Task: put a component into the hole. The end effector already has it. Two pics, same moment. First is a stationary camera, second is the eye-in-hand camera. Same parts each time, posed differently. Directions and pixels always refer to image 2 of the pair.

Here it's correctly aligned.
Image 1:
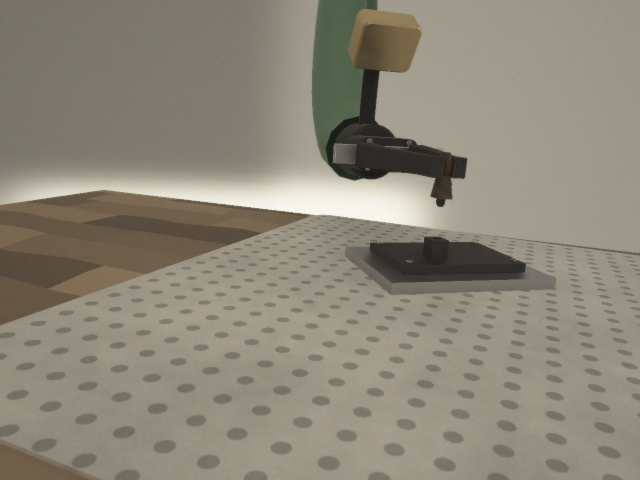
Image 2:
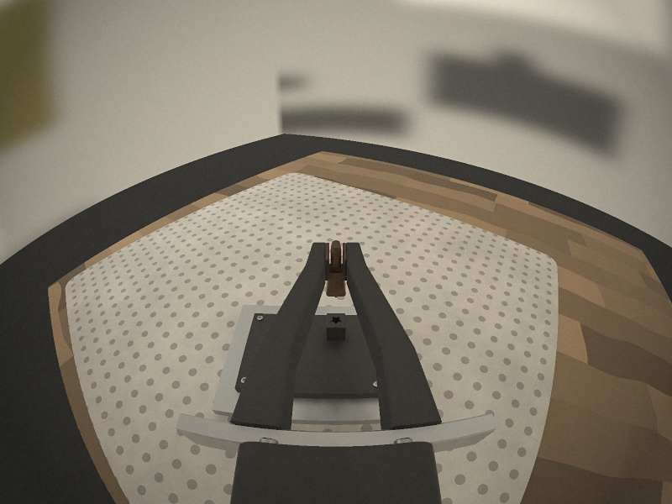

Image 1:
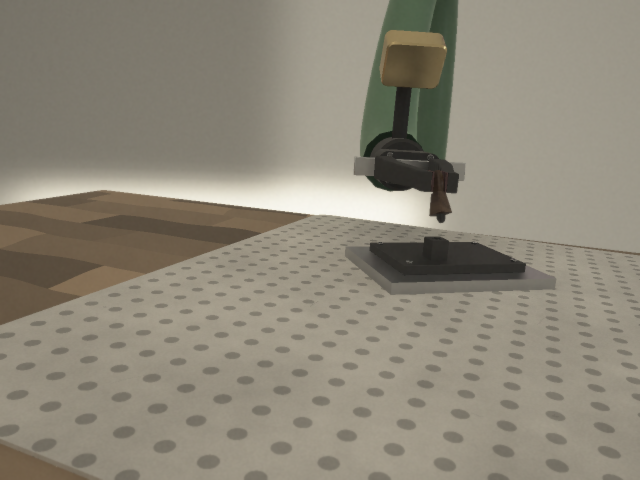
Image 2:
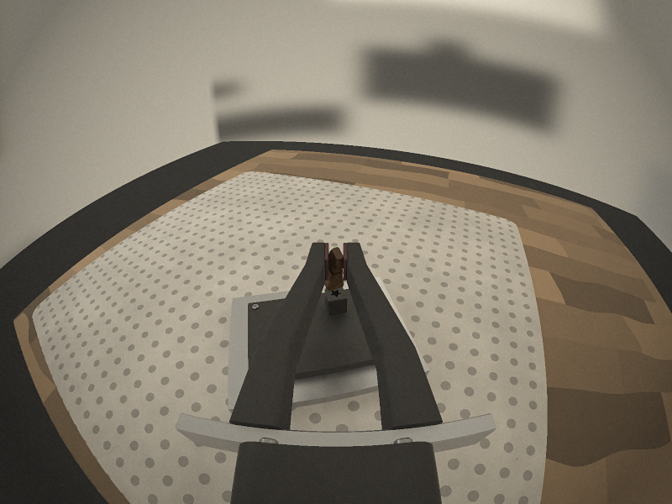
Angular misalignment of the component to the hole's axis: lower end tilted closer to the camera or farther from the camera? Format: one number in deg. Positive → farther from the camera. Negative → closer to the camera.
23.5
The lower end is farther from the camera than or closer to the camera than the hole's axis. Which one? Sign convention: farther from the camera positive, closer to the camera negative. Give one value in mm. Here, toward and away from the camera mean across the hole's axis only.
-2.2
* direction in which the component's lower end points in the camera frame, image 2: [-0.11, 0.52, 0.85]

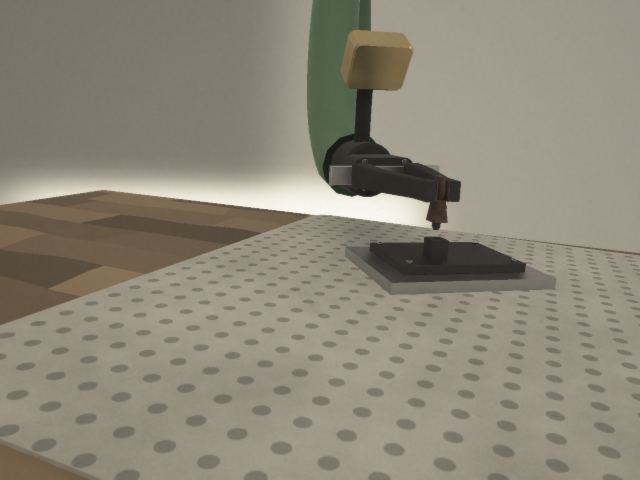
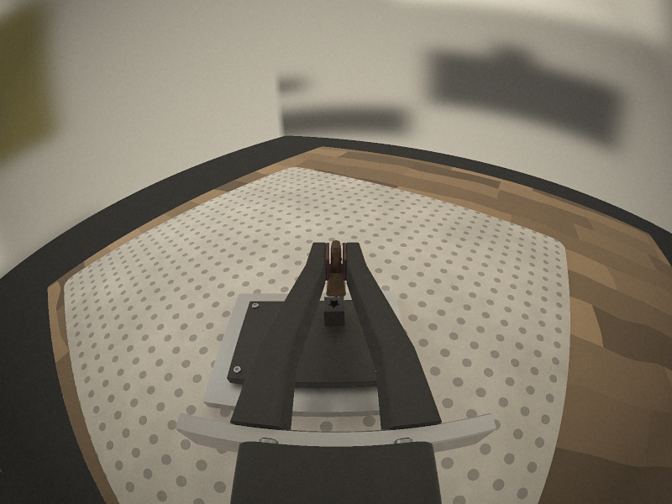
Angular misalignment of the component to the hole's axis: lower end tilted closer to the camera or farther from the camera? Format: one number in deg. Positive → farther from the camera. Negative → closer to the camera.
0.3
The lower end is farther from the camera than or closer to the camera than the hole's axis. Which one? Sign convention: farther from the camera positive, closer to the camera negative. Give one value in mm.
0.3
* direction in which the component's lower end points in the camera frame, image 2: [0.00, 0.82, 0.57]

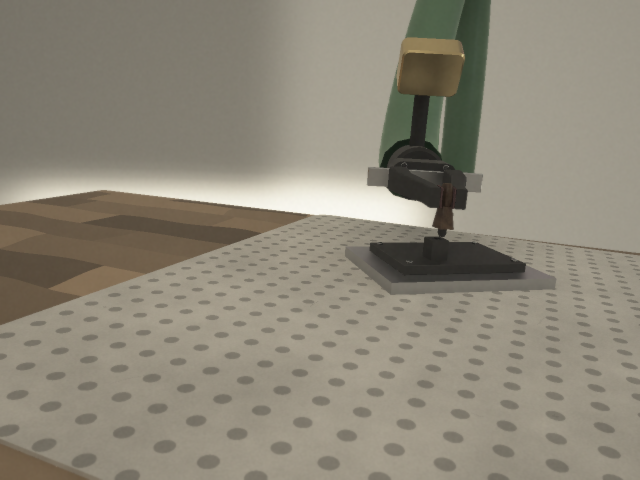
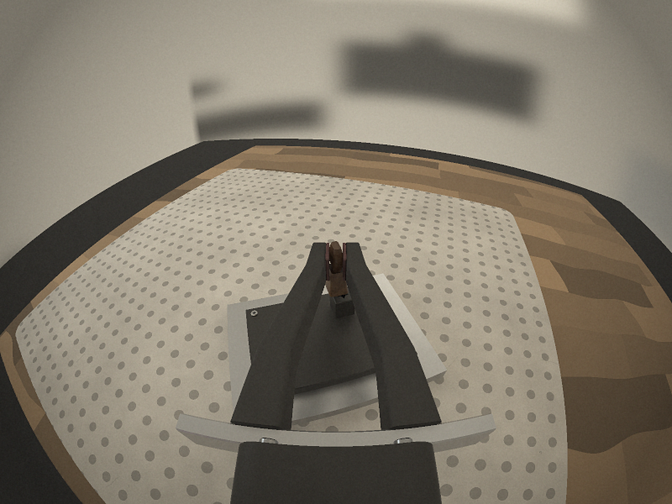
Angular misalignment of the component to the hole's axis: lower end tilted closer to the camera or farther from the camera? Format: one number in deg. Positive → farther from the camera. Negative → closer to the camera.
2.3
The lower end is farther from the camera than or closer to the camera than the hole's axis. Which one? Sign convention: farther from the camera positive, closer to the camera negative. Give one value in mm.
-1.4
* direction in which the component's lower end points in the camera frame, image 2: [0.01, 0.79, 0.62]

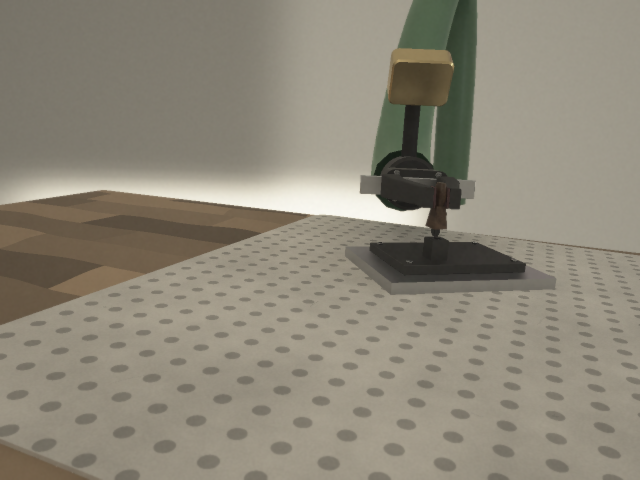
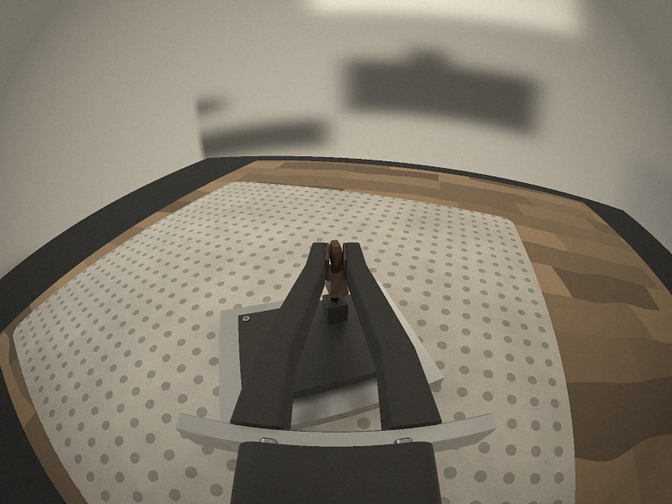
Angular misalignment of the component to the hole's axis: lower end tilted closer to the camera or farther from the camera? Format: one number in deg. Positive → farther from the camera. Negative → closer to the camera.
0.4
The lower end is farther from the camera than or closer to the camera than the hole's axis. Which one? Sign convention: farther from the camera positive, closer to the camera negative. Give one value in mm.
0.4
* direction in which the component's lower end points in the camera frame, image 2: [0.03, 0.84, 0.54]
